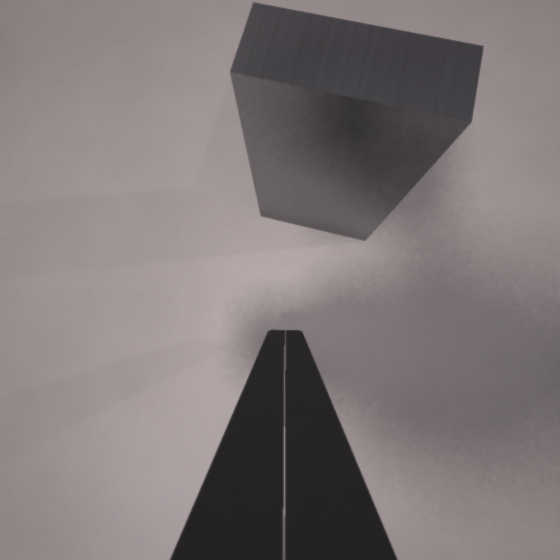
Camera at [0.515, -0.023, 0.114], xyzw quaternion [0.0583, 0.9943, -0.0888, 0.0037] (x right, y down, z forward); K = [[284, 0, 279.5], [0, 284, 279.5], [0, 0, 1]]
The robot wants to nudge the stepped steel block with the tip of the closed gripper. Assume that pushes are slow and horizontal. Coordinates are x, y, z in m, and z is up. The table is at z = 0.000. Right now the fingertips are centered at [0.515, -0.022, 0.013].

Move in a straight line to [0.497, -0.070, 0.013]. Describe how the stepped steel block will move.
It slides along with almost no turn.

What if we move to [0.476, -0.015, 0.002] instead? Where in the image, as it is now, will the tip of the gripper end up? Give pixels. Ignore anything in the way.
[389, 339]
